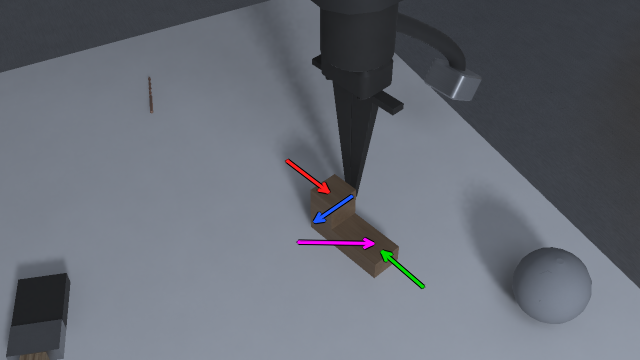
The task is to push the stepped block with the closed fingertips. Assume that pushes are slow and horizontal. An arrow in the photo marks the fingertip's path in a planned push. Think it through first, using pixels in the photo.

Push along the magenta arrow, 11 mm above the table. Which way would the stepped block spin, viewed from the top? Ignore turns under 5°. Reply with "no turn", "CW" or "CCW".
Center of mass: (346, 224)
Path: (298, 242) to (372, 243)
Looking along the push, its line passes 16 mm right of the center of mass.
Pushing on the right turns it counterclockwise.
Answer: CCW
